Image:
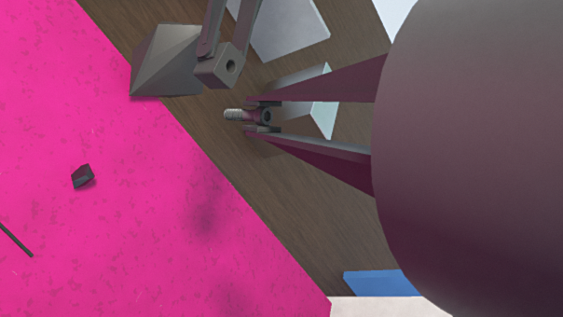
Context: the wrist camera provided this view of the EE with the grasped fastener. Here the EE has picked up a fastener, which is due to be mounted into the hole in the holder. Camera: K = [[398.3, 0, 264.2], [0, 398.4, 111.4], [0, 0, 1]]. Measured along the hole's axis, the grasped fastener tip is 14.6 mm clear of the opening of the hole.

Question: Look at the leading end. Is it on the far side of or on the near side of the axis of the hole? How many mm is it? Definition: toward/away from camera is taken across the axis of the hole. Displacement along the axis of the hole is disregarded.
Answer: near side, 17 mm
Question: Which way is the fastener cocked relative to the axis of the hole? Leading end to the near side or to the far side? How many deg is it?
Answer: 0.0°
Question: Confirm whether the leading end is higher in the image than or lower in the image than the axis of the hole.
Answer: lower
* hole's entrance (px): (231, 66)
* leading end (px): (227, 114)
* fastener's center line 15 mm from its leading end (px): (249, 115)
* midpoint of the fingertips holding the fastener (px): (253, 115)
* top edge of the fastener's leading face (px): (227, 108)
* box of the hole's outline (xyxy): [226, 60, 236, 73]
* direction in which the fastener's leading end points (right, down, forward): [-0.75, -0.03, 0.67]
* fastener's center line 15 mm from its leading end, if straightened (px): (249, 115)
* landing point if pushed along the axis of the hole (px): (208, 113)
